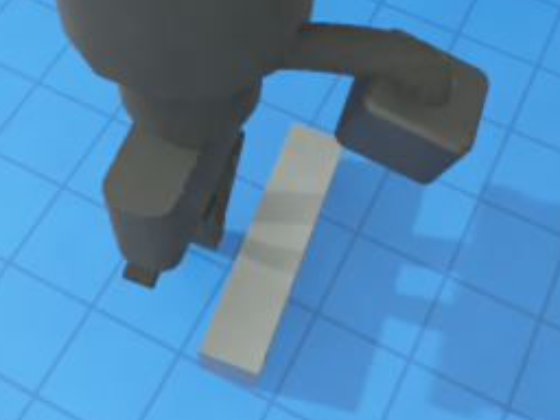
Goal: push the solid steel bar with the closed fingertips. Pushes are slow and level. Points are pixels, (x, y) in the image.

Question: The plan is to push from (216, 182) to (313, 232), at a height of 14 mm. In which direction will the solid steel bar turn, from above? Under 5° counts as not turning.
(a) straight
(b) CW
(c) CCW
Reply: b

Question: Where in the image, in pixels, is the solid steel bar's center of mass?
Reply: (274, 250)

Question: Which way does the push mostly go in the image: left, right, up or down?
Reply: right
